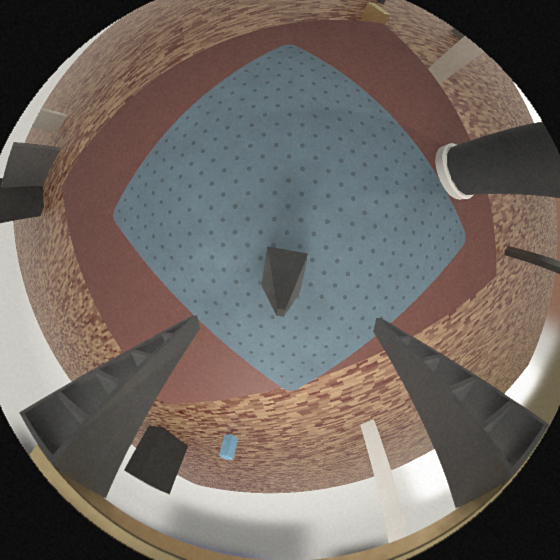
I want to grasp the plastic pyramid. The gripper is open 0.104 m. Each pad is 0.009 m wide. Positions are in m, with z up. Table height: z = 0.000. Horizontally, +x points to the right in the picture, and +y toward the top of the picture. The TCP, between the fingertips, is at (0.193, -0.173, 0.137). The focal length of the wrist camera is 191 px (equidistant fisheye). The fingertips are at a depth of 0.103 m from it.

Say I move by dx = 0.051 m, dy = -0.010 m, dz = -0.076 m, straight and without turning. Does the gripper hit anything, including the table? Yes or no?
Yes
